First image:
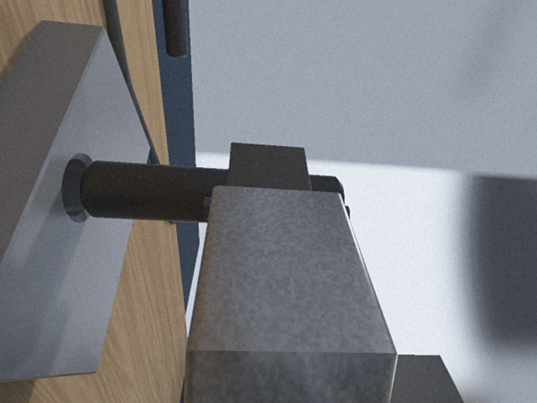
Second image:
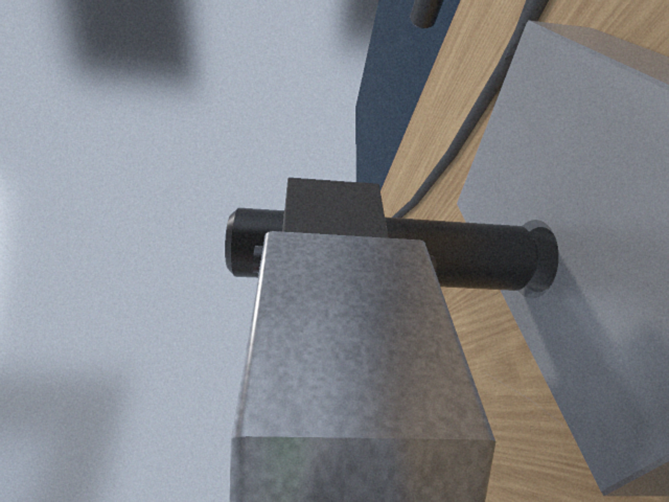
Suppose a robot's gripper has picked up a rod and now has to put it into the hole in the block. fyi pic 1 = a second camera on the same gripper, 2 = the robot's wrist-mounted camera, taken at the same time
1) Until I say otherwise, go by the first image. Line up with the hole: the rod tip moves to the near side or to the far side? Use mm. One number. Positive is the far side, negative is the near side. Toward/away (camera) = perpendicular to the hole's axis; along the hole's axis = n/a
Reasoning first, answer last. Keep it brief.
The first image: tip at [91, 188], hole at [82, 188]
The second image: tip at [521, 258], hole at [531, 259]
Let g be the gap along the axis, d the offset away from the first image's camera, and s the offset downward in the first image
s ≈ 0.1 mm
In the first image it looks 2.8 mm out along the axis: 0.89 g + 0.45 d = 2.8
In the second image it looks 0.0 mm across the axis (down is positive): -0.98 d + 0.2 s = 0.0
Solving: g = 3.1 mm, d = 0.0 mm
So: 0.0
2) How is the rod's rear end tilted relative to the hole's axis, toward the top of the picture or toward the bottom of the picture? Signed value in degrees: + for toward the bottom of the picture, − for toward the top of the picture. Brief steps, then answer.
Tip at [91, 188]
30 mm back along its center line: [182, 193]
If it were straight, that would be at [182, 193]
The difference has a component of 0.0 px toward the bottom of the picture
At about 2.9 px/mm, that's 0.0 / 2.9 = 0.0 mm
Its rear end leans asin(0.0 / 30) = 0° that way
So: 0
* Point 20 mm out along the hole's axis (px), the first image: [143, 191]
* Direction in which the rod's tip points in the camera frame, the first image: [-0.99, -0.06, -0.08]
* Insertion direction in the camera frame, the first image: [-0.99, -0.06, -0.08]
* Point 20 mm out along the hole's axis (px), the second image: [466, 255]
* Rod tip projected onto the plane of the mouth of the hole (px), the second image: [531, 259]
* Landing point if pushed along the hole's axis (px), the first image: [82, 188]
